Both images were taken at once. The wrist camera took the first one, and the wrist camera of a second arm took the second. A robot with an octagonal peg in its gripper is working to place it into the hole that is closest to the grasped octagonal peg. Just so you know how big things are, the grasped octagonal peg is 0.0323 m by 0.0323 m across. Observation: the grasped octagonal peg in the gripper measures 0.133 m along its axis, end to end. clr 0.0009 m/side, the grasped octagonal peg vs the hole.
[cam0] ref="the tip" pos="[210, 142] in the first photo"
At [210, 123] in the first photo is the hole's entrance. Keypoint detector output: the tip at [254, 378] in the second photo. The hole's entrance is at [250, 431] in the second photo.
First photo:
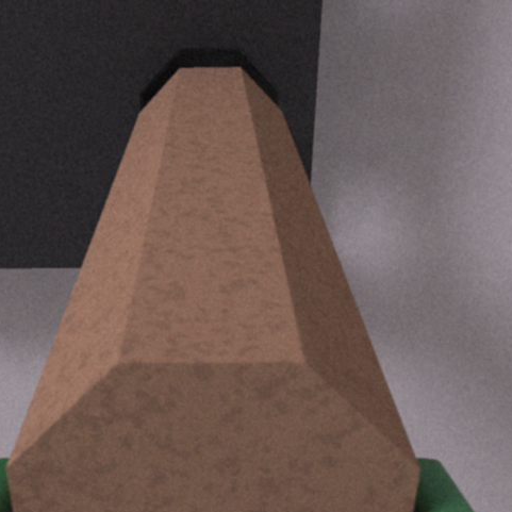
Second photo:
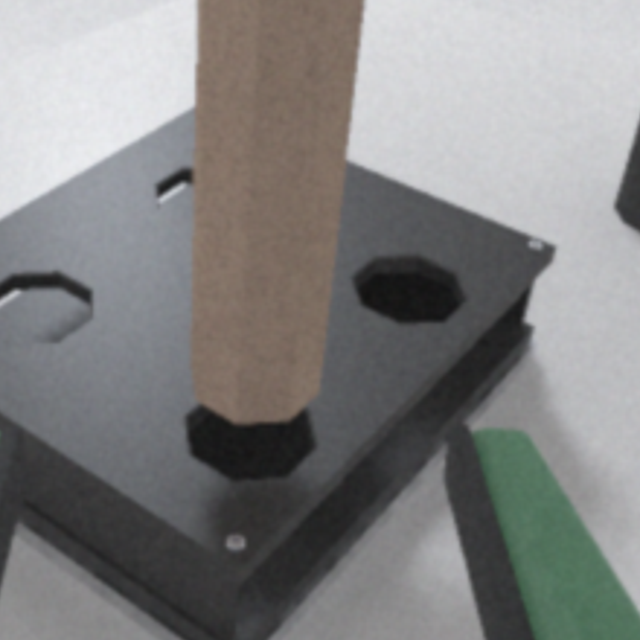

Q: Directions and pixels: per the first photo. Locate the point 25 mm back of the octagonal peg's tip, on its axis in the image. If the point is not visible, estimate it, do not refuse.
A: [210, 171]

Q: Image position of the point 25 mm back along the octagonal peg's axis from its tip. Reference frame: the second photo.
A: [258, 304]

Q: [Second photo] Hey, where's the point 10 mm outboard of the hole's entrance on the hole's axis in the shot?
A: [252, 405]

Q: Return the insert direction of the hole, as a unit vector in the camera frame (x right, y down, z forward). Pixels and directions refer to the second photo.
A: [-0.02, 0.77, 0.64]

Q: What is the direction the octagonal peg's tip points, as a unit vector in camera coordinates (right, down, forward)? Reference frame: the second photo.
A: [-0.02, 0.77, 0.64]

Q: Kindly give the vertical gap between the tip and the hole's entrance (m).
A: 0.0197

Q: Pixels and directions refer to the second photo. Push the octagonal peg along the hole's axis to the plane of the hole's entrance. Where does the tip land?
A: [250, 431]

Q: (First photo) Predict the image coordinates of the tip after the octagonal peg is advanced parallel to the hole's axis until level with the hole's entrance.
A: [210, 123]

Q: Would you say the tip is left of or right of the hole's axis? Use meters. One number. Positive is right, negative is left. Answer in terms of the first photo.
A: 0.0000
